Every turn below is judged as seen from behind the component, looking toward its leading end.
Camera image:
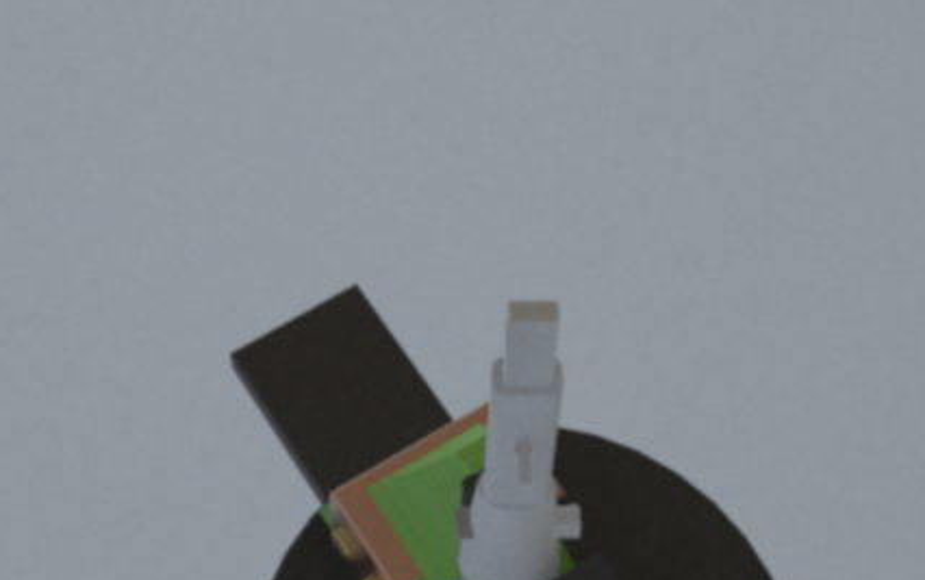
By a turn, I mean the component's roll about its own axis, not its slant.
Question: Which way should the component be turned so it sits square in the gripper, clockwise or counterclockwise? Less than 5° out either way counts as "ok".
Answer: clockwise
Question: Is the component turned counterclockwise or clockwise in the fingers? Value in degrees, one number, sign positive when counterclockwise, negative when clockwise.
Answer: 32
